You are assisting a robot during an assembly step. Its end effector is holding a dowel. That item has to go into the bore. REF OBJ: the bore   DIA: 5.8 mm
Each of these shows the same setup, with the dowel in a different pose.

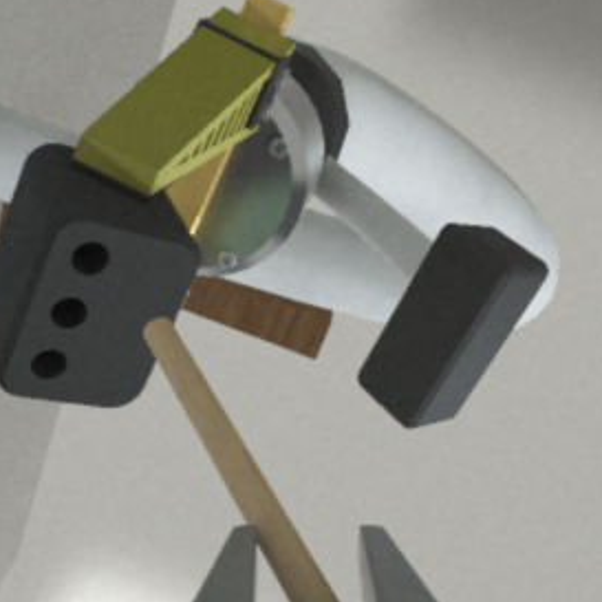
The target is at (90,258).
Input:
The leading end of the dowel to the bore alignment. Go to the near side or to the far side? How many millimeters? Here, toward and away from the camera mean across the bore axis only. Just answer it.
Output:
1 mm to the near side

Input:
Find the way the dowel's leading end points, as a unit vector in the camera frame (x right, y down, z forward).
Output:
[-0.42, -0.56, 0.71]

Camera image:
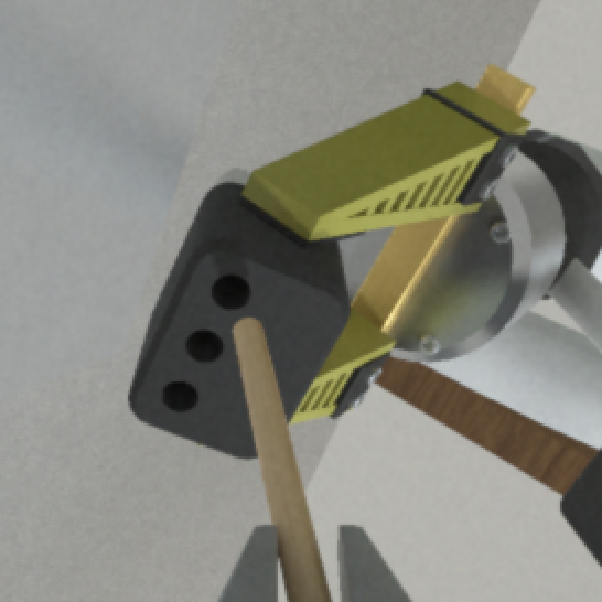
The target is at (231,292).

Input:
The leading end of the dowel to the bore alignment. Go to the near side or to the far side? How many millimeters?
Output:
1 mm to the near side

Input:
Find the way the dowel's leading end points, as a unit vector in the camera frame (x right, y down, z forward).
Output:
[-0.14, -0.56, 0.81]

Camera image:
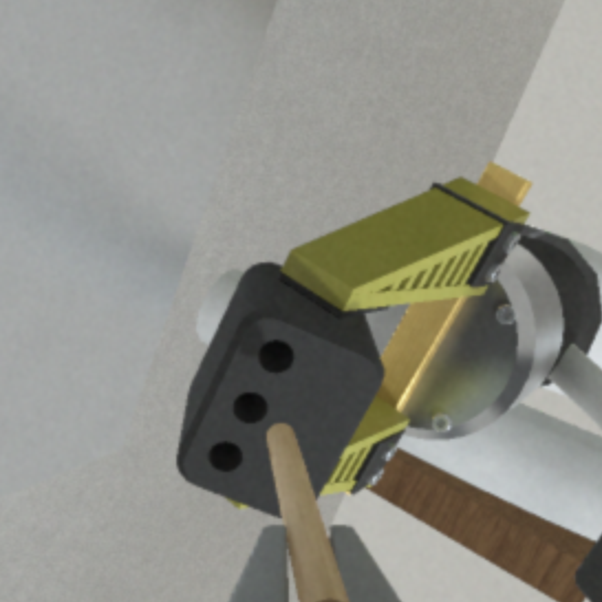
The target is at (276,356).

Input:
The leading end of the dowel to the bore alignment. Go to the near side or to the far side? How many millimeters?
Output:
6 mm to the near side

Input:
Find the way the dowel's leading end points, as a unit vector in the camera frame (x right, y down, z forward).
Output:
[-0.05, -0.12, 0.99]

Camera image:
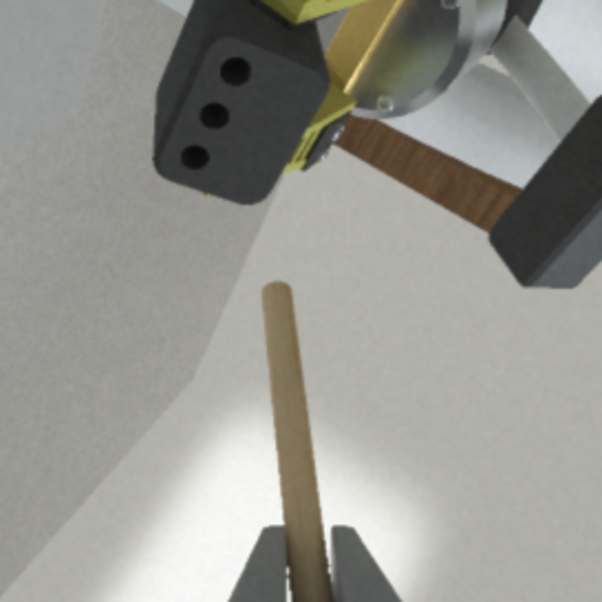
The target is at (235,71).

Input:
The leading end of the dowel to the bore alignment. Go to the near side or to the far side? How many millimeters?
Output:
1 mm to the near side

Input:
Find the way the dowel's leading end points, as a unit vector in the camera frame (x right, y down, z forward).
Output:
[-0.06, -0.70, 0.71]

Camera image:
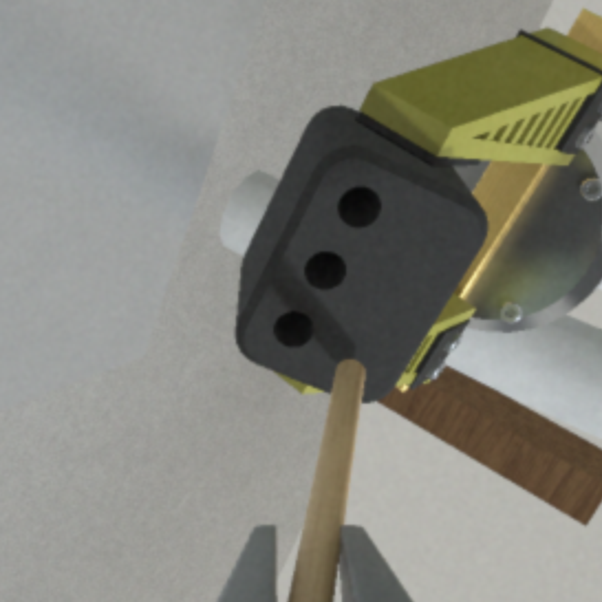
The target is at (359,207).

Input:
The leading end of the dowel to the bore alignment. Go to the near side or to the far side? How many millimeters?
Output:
22 mm to the near side

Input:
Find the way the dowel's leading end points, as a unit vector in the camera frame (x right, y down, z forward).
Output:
[0.18, -0.39, 0.90]

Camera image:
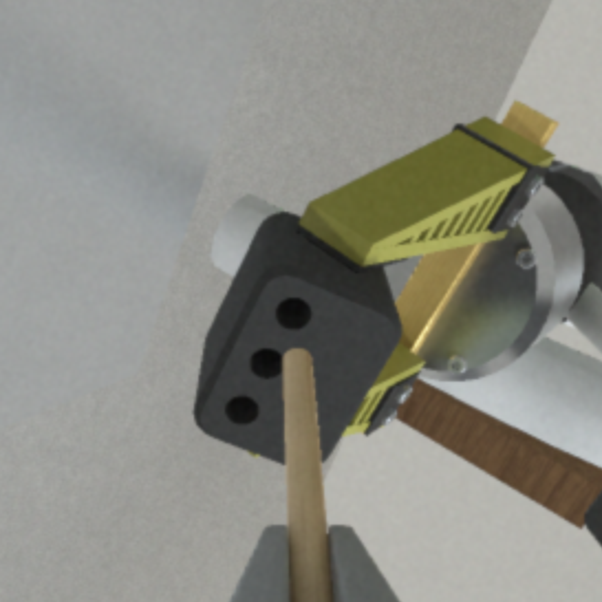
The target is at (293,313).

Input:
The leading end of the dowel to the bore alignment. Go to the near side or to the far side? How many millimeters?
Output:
0 mm

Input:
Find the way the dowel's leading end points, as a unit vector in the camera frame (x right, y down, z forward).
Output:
[0.01, -0.44, 0.90]

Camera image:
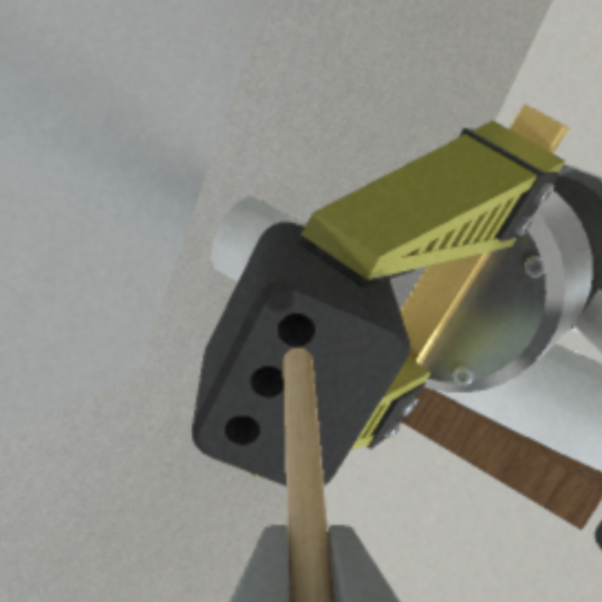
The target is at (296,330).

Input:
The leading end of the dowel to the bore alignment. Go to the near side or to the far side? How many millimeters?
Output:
0 mm

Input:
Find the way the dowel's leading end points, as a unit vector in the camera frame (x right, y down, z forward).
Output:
[0.01, -0.44, 0.90]

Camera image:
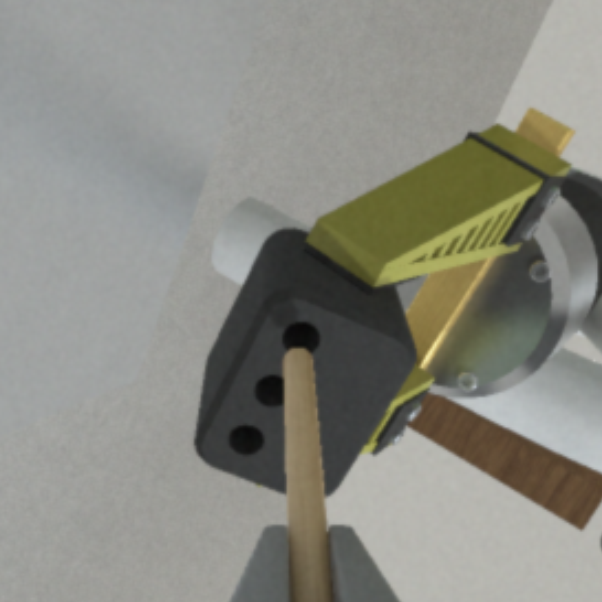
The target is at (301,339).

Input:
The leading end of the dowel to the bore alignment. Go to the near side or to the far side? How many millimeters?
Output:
0 mm

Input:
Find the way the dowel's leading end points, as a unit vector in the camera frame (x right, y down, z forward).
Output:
[0.01, -0.44, 0.90]
